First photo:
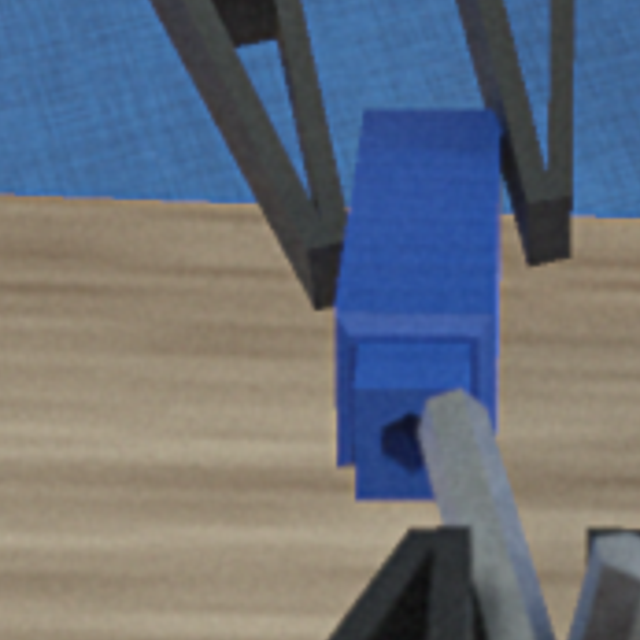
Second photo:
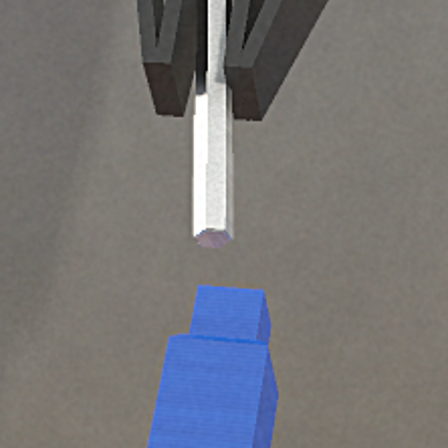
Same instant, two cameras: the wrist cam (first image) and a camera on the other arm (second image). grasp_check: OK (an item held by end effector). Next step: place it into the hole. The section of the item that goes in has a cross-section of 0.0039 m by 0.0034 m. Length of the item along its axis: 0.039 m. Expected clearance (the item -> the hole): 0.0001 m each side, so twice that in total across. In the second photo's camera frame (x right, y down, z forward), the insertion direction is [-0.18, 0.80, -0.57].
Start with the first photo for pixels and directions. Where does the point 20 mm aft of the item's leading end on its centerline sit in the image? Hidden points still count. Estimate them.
[505, 611]
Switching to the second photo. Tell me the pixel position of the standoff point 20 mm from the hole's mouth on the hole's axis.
[264, 140]
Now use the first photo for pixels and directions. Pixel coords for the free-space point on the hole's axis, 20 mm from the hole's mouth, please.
[395, 633]
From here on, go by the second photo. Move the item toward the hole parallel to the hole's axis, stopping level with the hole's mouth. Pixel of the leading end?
[205, 282]
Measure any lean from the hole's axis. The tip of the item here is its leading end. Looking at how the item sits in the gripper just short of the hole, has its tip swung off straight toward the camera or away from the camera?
Its tip has swung 2° toward the camera.
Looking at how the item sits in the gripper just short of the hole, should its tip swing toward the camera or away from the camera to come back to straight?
Its tip should swing 2° away from the camera.
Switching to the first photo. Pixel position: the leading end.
[452, 418]
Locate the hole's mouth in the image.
[411, 445]
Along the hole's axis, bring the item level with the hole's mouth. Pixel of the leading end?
[454, 378]
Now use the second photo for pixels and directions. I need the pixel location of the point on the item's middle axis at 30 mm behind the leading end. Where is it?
[214, 8]
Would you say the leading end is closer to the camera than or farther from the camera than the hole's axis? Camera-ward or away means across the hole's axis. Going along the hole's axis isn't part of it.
Closer
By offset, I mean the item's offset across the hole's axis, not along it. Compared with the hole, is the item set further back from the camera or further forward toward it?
Further forward
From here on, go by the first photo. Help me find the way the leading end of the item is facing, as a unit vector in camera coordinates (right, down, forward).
[-0.12, -0.27, 0.96]
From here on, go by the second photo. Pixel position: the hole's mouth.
[235, 305]
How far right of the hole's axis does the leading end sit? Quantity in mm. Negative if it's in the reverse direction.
-3
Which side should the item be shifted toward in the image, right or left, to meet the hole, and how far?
Right, 3 mm
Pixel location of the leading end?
[212, 239]
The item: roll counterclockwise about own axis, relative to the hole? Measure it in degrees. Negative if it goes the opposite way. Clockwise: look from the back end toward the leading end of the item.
-14
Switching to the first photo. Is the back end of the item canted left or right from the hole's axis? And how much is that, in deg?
Right, 9°
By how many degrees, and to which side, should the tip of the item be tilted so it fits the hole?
9° to the right
